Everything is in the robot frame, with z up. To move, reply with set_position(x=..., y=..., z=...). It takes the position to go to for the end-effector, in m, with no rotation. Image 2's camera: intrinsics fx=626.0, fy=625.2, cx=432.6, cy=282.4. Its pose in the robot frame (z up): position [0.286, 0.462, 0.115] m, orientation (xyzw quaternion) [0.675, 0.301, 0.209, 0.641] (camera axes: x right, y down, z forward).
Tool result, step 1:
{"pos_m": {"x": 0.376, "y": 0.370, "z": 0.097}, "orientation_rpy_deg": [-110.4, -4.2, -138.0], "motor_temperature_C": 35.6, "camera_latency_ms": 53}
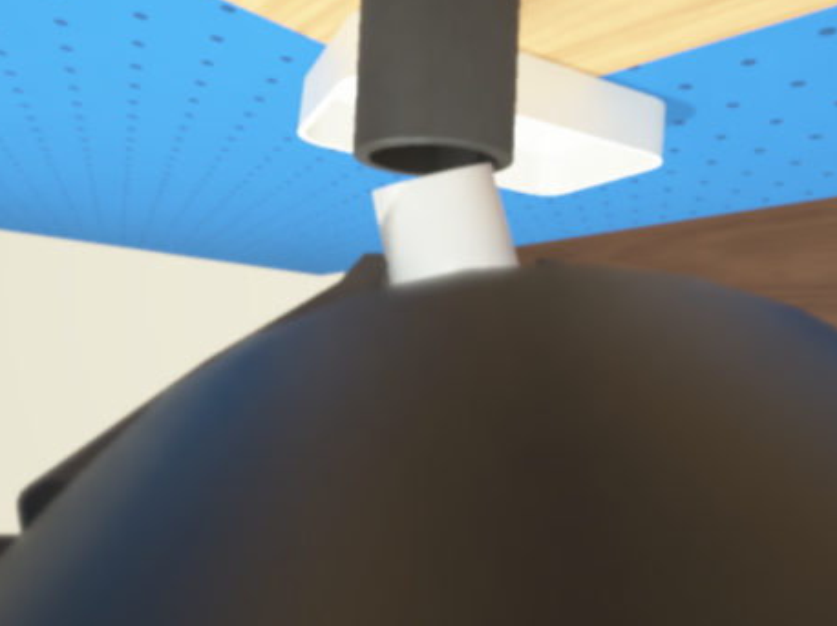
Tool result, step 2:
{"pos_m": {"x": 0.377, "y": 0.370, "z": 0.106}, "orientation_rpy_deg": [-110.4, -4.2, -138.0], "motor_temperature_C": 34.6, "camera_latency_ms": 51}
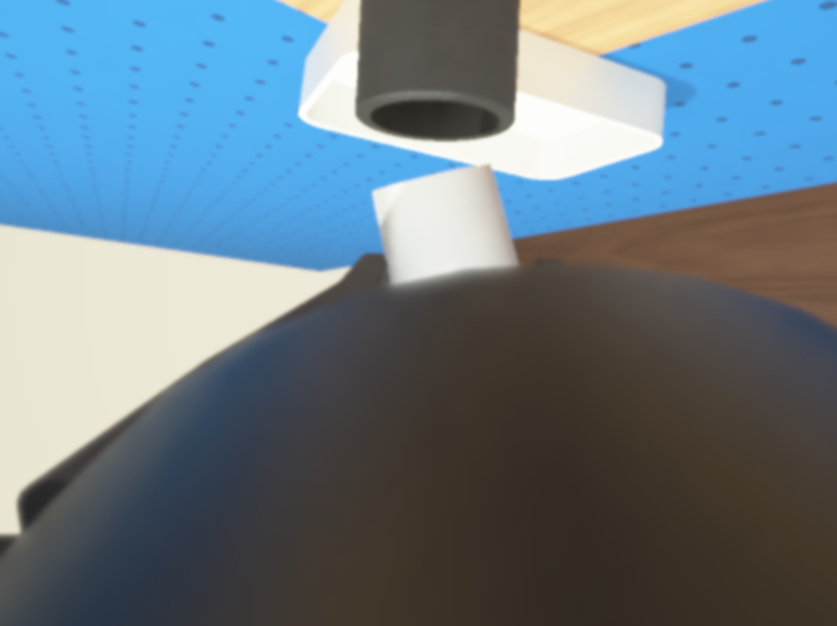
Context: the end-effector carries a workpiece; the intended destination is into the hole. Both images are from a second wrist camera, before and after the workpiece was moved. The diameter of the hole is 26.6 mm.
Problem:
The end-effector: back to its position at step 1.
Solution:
set_position(x=0.376, y=0.370, z=0.097)
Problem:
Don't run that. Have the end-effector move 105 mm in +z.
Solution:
set_position(x=0.377, y=0.370, z=0.211)
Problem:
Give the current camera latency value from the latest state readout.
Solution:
51 ms
